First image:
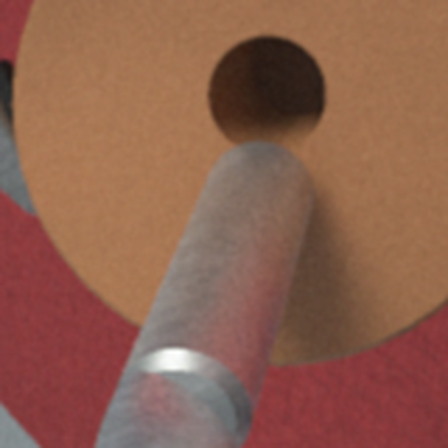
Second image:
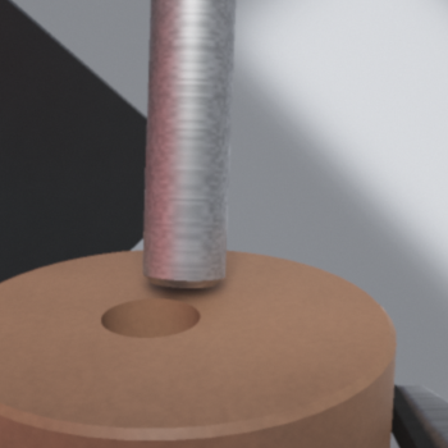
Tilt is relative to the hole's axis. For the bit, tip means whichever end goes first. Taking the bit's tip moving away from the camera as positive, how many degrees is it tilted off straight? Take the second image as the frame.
-11°
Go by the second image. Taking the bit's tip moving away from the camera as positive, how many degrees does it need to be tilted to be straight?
11°
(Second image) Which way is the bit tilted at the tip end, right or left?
Left
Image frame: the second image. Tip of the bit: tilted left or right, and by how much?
Left by 4°
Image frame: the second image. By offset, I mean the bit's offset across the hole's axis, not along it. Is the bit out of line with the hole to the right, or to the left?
right
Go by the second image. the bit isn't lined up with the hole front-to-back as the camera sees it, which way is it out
back, away from the camera
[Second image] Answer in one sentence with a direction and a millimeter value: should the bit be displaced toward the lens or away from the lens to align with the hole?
It should be displaced 8.3 mm toward the lens.
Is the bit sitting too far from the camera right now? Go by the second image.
Yes
